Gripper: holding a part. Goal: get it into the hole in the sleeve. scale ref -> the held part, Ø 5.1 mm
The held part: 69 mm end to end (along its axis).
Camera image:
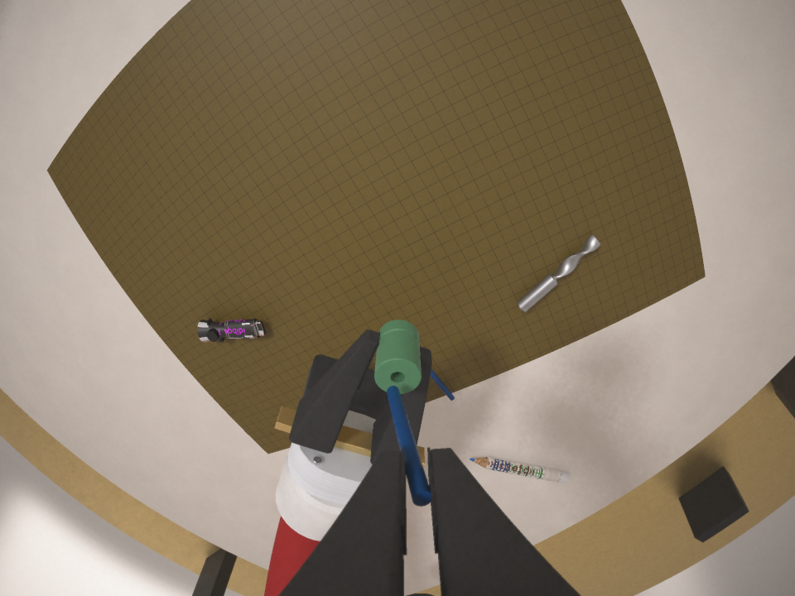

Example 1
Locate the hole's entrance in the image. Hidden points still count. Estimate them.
(397, 377)
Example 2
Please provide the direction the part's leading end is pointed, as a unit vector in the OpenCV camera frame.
[-0.11, -0.17, 0.98]
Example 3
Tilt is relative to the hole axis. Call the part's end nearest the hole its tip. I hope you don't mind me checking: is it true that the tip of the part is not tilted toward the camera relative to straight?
Yes
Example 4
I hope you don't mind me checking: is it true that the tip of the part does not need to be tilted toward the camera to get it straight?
No
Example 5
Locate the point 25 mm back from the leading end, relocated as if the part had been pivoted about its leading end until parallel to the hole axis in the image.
(391, 438)
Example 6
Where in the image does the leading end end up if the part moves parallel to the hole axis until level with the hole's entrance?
(393, 376)
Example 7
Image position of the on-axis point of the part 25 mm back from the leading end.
(400, 419)
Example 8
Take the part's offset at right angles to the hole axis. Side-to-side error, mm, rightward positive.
-1.8 mm
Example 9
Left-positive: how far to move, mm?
-1.8 mm
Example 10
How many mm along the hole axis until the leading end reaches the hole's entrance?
9.2 mm
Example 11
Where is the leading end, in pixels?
(393, 391)
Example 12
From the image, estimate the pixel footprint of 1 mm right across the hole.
2.4
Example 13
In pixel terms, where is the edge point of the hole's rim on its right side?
(404, 377)
